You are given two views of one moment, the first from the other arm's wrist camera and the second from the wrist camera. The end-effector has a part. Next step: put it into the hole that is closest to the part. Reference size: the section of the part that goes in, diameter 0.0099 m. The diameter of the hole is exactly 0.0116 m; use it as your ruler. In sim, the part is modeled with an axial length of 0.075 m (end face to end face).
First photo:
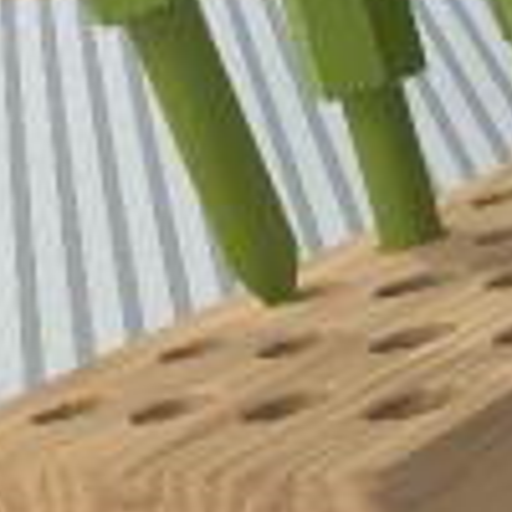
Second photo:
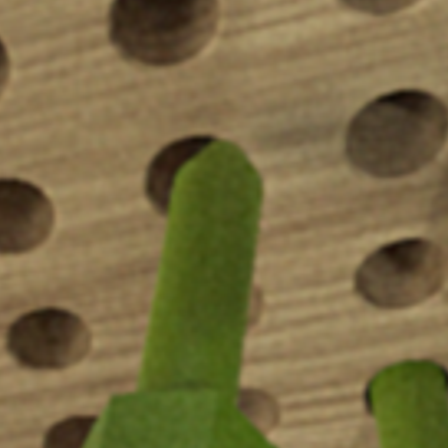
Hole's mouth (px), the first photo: [301, 341]
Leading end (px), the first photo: [281, 298]
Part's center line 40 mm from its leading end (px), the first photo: [166, 25]
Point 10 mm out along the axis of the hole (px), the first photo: [280, 269]
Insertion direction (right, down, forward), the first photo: [0.28, 0.95, 0.10]
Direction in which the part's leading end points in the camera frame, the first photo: [0.38, 0.90, 0.21]
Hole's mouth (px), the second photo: [196, 180]
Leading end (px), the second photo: [224, 156]
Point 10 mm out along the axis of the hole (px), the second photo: [199, 234]
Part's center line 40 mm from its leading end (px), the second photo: [182, 421]
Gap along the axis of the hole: 4.8 mm
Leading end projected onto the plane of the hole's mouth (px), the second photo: [221, 131]
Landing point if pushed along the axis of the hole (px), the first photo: [291, 332]
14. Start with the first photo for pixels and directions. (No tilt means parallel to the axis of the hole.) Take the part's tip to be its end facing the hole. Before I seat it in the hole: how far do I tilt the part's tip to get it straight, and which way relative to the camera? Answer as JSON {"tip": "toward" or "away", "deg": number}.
{"tip": "toward", "deg": 6}
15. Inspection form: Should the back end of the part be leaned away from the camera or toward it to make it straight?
The back end should be leaned 6° away from the camera.
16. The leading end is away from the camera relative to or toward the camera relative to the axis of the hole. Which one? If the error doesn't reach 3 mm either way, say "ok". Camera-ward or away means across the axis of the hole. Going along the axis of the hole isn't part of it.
Away
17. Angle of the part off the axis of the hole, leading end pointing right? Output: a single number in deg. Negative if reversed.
+6
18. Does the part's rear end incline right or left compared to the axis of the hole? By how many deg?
Left, 6 deg
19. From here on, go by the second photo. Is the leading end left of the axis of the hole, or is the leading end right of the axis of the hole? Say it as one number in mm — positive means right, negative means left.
+3.4
